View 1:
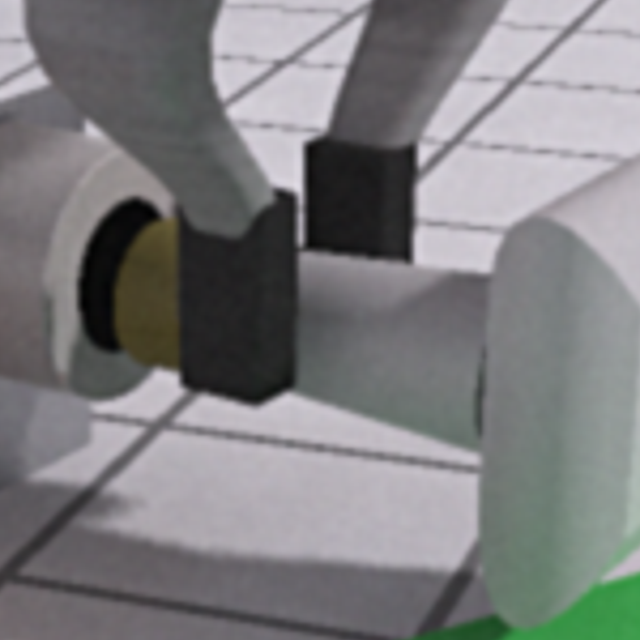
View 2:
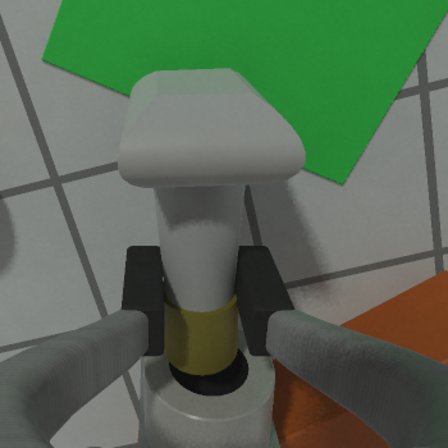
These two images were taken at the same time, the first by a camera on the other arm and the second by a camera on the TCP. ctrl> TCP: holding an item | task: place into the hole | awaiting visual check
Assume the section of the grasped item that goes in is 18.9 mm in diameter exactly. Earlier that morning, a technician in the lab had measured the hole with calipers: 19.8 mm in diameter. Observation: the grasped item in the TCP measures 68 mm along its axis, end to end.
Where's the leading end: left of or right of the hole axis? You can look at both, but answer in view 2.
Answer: Left
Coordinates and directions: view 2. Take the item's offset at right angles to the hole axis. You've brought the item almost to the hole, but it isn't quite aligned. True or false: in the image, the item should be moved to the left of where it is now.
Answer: False
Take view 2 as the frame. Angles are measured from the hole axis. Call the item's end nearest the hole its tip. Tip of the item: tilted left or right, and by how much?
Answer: Right by 2°
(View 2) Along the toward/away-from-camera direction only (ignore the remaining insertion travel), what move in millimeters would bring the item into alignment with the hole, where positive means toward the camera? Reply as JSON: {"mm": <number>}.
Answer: {"mm": 2}
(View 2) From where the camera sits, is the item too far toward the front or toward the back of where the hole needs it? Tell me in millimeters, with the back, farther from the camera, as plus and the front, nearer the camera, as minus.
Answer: +2 mm
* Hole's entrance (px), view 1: [125, 275]
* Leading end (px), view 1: [155, 291]
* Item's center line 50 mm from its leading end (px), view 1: [517, 370]
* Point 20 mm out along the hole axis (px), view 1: [258, 305]
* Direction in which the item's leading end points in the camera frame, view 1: [-0.82, -0.23, 0.53]
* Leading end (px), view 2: [199, 347]
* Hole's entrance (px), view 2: [208, 363]
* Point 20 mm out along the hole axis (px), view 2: [211, 296]
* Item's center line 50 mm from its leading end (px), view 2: [198, 162]
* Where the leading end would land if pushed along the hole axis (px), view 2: [199, 357]
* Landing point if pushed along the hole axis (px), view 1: [135, 286]
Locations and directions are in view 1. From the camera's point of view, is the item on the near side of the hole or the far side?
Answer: The far side.
